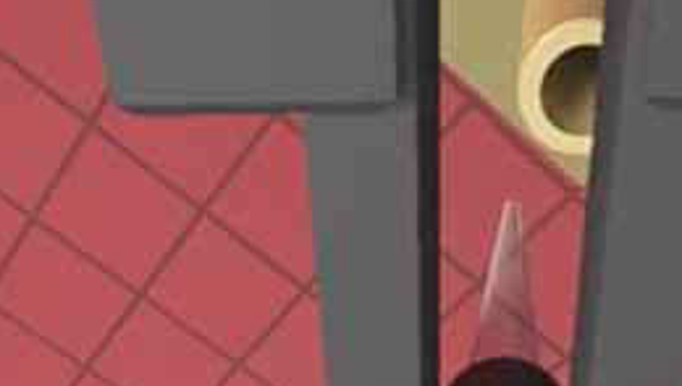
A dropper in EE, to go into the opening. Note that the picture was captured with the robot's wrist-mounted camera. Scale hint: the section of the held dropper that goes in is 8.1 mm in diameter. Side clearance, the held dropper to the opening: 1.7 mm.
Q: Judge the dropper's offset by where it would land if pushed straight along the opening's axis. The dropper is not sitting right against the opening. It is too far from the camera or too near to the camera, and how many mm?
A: Too far from the camera, by 1.6 mm.
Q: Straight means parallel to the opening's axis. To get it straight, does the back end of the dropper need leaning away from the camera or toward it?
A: Away from the camera
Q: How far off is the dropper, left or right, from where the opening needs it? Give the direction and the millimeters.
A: 8.0 mm left
